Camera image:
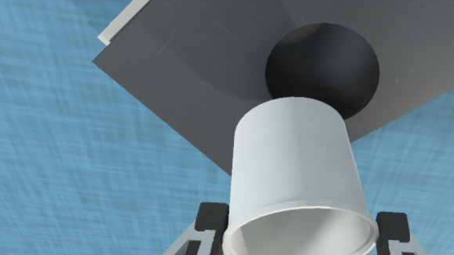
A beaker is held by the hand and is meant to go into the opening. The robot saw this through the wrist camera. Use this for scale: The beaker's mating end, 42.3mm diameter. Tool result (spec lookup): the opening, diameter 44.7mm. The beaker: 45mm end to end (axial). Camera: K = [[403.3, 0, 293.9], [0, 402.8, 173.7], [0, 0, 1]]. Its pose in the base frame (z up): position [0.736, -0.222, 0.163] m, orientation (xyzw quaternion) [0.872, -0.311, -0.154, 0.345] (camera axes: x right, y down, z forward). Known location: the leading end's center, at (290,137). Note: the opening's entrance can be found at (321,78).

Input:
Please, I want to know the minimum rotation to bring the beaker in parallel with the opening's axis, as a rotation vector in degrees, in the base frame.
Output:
[-13, 1, 0]

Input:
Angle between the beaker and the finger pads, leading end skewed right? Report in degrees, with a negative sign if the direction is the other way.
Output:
-8

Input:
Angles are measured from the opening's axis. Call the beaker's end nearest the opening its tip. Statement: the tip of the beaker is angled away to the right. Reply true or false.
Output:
false

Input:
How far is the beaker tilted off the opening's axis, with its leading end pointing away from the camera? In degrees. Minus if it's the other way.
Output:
-11

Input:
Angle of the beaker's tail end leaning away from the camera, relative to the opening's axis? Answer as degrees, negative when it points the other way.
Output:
11

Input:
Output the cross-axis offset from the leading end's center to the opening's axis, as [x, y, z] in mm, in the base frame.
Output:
[17.9, 3.7, 0.0]

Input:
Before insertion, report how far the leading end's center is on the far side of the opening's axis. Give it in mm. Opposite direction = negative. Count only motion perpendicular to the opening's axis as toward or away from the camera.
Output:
14.7

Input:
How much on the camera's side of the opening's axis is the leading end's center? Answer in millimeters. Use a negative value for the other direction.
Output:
-14.7

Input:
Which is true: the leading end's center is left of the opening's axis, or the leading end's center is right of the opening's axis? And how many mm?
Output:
10.8 mm left

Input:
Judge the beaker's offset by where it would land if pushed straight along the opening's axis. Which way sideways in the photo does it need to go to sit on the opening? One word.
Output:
right

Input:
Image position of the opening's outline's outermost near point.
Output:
(326,22)

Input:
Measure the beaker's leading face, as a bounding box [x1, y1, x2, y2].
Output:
[235, 97, 345, 169]

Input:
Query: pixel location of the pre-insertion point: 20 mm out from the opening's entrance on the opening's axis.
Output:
(321,108)

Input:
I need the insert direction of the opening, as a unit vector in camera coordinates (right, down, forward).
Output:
[0.05, -0.70, 0.72]

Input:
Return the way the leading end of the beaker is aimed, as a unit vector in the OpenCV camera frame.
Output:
[-0.08, -0.82, 0.57]

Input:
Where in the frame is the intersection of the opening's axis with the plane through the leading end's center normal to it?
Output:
(321,106)

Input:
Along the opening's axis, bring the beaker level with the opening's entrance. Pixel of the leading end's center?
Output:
(293,108)

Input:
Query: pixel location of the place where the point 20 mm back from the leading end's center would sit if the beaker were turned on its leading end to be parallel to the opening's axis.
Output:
(286,173)
